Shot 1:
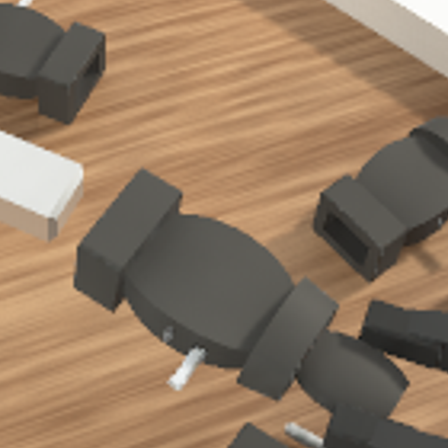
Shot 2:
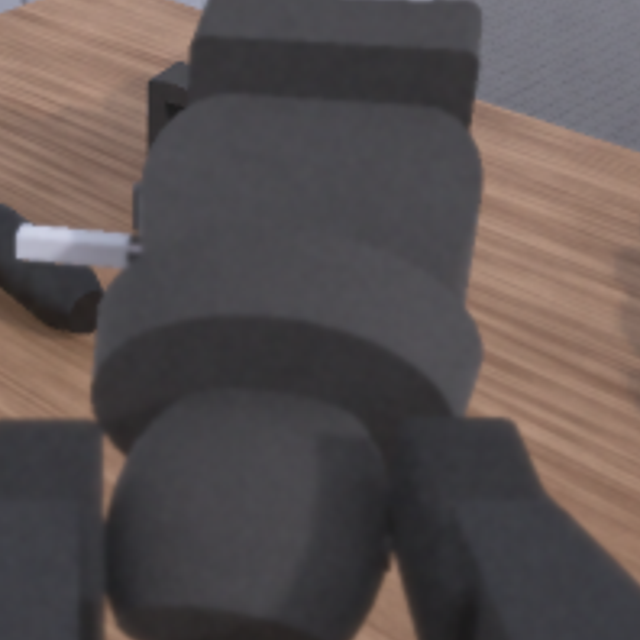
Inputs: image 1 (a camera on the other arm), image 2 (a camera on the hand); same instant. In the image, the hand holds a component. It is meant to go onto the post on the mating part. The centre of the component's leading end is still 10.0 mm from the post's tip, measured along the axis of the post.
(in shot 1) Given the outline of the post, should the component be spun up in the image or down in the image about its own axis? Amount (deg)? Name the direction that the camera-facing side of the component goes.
0 deg
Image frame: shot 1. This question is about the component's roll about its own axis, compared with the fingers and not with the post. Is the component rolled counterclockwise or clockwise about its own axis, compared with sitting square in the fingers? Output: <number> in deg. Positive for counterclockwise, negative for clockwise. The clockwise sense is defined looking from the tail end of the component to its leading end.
1
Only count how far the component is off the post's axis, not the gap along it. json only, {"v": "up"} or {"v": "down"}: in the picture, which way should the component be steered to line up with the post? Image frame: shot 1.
{"v": "up"}
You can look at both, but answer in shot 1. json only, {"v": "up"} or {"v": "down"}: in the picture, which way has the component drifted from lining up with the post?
{"v": "down"}
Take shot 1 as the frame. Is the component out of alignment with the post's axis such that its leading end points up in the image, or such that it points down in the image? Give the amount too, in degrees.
8 deg up
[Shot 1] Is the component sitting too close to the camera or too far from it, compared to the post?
Too close
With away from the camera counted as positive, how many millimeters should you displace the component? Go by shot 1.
2 mm
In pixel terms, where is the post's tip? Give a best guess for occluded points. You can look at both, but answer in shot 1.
[70, 206]
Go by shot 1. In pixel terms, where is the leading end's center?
[107, 227]
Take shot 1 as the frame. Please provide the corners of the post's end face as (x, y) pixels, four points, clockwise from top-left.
[83, 175], [83, 194], [57, 236], [57, 218]
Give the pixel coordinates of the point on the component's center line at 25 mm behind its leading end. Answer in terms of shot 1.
[204, 287]
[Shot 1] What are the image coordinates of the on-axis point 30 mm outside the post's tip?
[194, 259]
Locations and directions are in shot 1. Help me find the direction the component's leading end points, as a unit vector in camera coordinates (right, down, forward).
[-0.82, -0.51, 0.27]
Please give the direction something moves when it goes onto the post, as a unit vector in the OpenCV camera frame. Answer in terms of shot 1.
[-0.88, -0.39, 0.27]
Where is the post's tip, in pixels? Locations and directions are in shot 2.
[351, 61]
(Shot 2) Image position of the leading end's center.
[334, 87]
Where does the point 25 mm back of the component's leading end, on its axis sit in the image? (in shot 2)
[307, 223]
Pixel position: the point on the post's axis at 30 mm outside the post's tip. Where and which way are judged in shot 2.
[370, 197]
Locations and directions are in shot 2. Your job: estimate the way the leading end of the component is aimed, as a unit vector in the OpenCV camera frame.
[0.28, -0.59, 0.76]
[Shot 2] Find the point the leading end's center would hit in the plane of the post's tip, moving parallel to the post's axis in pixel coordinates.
[330, 47]
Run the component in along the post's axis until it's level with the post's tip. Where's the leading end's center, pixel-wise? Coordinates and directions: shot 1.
[65, 209]
